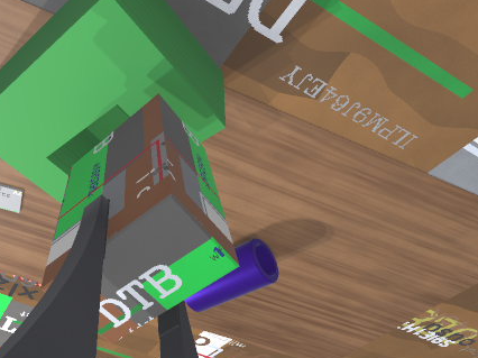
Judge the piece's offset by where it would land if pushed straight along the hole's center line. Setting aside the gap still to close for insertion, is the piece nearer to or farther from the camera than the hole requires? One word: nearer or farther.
nearer

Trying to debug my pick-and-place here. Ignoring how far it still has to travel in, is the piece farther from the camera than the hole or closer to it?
Closer

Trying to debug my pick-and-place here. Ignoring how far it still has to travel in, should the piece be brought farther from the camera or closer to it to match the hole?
Farther

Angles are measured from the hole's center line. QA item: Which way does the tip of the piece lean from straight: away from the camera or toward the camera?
The tip leans 16.1° away from the camera.

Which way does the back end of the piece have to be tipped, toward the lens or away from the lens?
Away from the lens

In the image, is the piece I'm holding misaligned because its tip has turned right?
No

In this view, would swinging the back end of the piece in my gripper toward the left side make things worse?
No

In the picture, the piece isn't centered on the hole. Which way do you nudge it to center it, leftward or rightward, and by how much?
Leftward, 16.3 mm

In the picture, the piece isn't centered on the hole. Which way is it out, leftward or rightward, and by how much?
Rightward, 16.3 mm
